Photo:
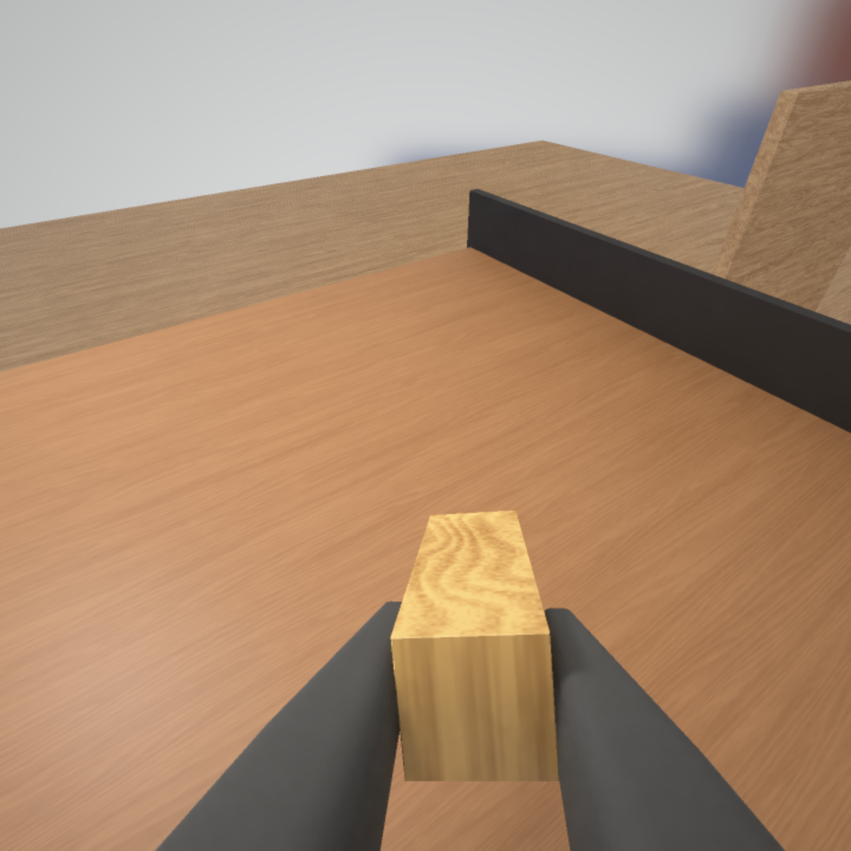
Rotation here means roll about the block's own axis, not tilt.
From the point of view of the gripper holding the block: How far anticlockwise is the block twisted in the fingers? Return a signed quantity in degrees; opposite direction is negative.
5
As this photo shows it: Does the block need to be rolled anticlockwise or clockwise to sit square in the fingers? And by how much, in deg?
clockwise, 5°
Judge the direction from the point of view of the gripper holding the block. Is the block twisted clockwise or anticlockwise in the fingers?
anticlockwise
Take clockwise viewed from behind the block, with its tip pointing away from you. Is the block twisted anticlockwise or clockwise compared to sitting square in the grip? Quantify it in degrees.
anticlockwise, 5°
